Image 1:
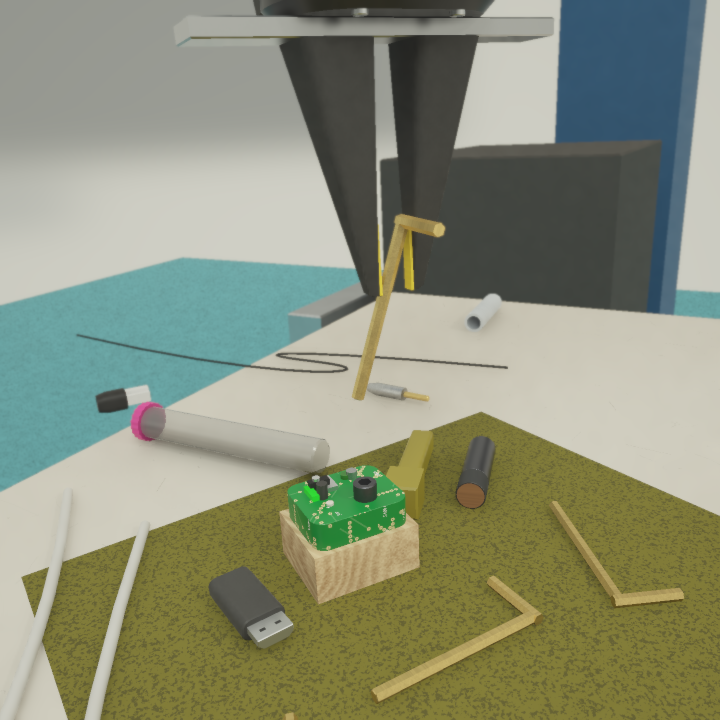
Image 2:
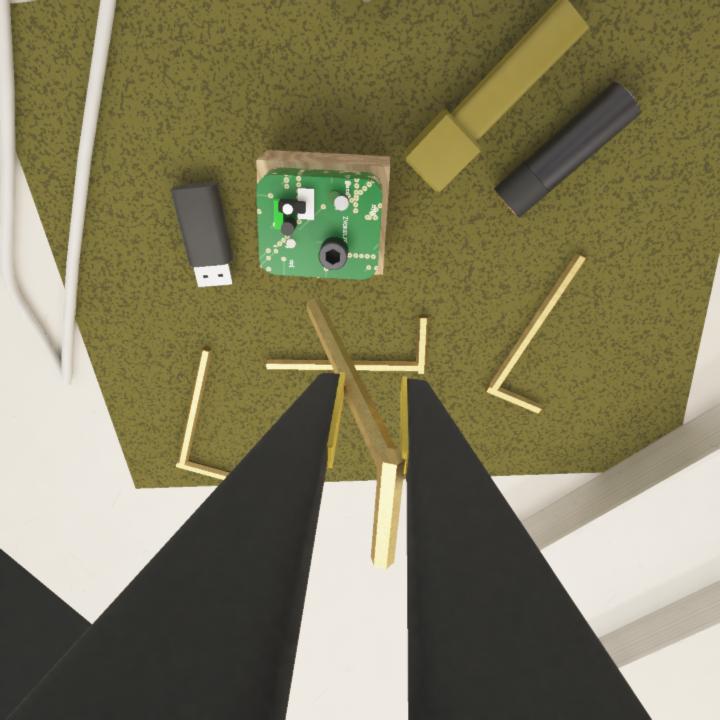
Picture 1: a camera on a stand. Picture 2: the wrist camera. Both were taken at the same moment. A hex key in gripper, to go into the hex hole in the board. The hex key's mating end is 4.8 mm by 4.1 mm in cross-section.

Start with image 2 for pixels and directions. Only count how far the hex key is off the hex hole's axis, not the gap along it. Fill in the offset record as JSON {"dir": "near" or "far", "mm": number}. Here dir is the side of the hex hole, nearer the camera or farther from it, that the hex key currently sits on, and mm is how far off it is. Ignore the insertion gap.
{"dir": "far", "mm": 2.0}
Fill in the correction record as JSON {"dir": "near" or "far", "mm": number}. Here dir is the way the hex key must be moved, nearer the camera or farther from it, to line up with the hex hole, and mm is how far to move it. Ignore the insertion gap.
{"dir": "near", "mm": 2.0}
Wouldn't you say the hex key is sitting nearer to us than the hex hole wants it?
No
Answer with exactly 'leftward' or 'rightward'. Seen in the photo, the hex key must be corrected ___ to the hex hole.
rightward
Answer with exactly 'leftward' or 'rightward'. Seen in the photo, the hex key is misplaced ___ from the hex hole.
leftward
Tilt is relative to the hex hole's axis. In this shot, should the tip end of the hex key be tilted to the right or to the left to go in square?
It should be tilted to the right.
